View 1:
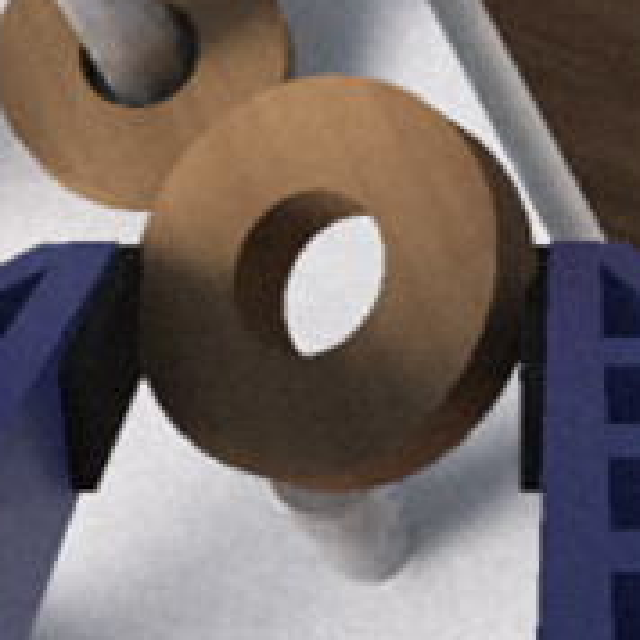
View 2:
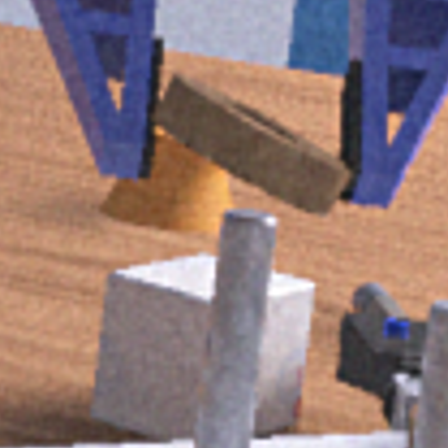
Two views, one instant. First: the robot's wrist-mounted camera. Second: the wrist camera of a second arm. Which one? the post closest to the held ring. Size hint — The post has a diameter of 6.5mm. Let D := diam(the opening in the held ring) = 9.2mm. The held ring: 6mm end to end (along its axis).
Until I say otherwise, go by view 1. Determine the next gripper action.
Tilt the held ring's upper end 22° to the right, pivoting on its bottom. Move the held ring 2.7 mm to the left and 8.7 mm toward the bottom of the picture. Then slide it straight on.
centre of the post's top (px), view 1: [316, 466]
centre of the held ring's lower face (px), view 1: [356, 294]
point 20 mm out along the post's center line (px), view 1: [266, 397]
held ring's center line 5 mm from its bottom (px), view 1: [313, 274]
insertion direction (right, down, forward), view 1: [0.00, 0.30, 0.95]
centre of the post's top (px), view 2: [250, 213]
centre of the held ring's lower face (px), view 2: [238, 167]
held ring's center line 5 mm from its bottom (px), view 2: [260, 127]
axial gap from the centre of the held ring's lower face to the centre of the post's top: 6.5 mm
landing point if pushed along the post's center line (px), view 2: [231, 225]
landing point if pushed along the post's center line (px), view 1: [368, 322]
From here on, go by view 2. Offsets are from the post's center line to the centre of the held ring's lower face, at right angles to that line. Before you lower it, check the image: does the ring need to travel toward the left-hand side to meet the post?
No
